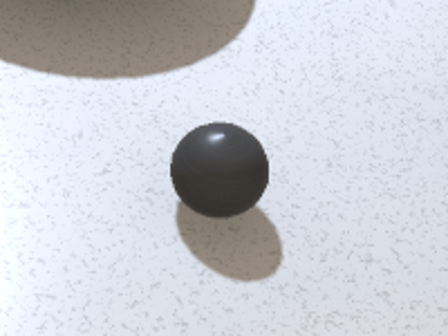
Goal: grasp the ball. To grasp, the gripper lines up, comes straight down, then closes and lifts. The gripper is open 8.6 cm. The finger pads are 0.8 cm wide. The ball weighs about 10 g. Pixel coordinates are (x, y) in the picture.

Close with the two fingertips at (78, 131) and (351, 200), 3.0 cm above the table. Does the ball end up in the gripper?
No.
